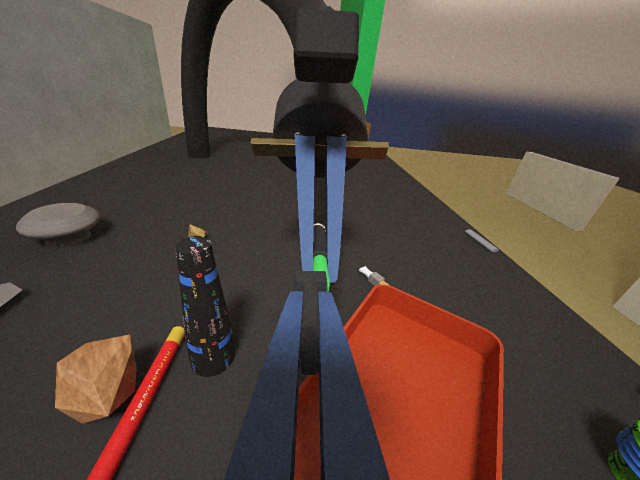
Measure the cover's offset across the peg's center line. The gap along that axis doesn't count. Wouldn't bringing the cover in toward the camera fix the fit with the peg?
No

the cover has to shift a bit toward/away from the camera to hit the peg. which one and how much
away, 5.2 mm

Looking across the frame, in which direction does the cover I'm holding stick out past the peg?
To the left.
